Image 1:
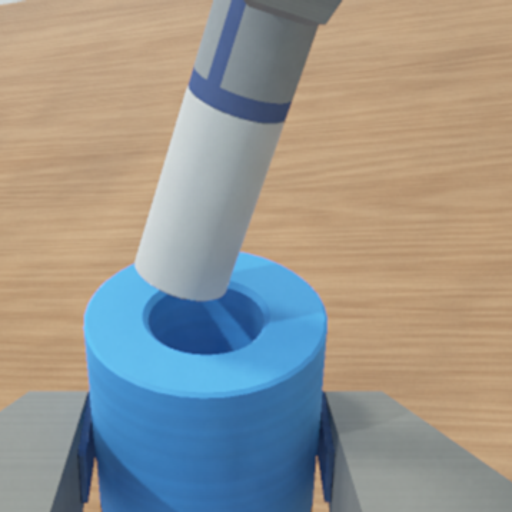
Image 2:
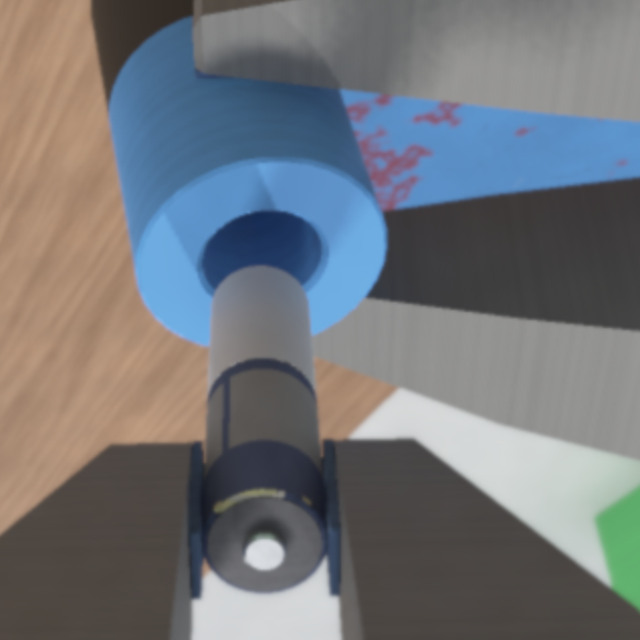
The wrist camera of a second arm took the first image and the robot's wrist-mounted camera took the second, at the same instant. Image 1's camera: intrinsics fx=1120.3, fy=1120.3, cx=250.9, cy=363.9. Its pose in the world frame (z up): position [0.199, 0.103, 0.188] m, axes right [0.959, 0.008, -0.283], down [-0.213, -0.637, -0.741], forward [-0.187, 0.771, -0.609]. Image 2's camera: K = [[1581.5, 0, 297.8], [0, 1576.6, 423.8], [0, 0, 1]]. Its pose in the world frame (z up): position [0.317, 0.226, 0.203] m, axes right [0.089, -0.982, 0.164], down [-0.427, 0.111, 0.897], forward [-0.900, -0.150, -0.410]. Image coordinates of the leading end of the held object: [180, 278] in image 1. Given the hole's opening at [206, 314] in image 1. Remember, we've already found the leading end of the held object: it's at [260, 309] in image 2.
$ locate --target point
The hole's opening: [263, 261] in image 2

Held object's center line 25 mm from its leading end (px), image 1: [250, 62]
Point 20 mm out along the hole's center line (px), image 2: [297, 394]
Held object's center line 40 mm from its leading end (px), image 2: [264, 518]
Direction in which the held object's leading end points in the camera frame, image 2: [-0.03, -0.51, 0.86]
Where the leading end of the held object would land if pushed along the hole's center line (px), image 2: [253, 282]
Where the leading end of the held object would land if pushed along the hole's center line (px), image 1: [180, 308]
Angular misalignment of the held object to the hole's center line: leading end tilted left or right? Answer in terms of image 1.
Left
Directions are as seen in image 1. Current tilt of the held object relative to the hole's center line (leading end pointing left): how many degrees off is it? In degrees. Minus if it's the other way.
17
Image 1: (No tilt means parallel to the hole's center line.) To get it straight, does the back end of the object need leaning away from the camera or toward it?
Toward the camera
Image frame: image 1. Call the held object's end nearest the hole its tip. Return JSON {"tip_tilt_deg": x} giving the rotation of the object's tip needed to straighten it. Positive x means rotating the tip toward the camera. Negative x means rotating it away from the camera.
{"tip_tilt_deg": -8}
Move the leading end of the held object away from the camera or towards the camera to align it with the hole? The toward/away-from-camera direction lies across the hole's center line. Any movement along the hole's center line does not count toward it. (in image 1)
Towards
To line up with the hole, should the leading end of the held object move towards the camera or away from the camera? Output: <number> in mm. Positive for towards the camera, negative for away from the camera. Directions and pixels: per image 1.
1
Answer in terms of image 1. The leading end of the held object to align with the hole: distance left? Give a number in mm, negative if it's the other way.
-3
